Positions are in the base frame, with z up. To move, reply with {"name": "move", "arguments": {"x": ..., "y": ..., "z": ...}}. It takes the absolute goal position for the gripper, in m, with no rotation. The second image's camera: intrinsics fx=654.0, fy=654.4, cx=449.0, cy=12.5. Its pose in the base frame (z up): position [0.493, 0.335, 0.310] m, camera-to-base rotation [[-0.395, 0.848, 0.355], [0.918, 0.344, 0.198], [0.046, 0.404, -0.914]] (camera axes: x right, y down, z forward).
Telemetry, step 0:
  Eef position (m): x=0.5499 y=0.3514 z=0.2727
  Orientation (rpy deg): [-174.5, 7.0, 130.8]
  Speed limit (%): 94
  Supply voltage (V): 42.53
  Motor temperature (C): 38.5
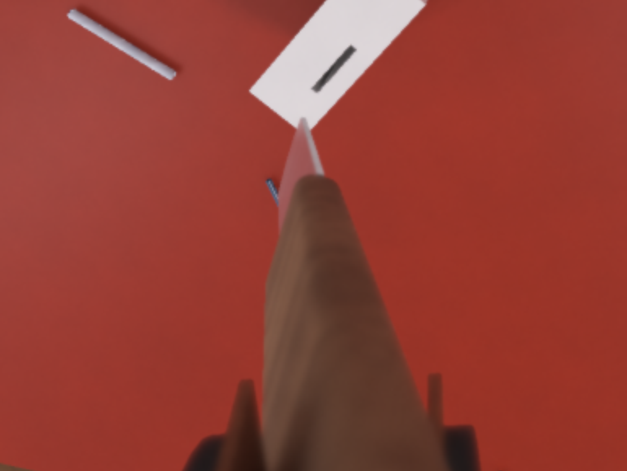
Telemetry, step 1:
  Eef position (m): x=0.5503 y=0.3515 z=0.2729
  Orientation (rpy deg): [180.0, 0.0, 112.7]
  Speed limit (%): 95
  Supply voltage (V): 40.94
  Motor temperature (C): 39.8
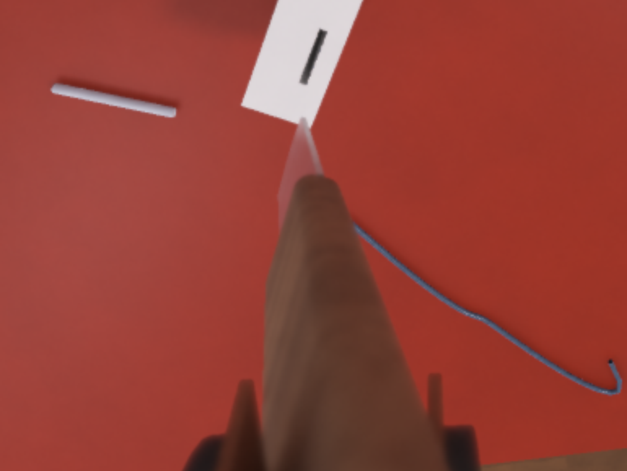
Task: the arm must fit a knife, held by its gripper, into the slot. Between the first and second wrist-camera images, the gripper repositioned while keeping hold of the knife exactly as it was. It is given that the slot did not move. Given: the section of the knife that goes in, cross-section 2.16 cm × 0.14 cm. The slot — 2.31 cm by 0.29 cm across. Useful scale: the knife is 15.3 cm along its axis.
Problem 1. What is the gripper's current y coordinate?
0.3515 m
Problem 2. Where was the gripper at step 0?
x=0.5499 y=0.3514 z=0.2727
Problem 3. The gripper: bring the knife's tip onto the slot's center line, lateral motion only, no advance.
{"name": "move", "arguments": {"x": 0.5485, "y": 0.3495, "z": 0.2729}}
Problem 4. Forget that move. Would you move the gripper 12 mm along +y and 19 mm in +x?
{"name": "move", "arguments": {"x": 0.5693, "y": 0.3635, "z": 0.2729}}
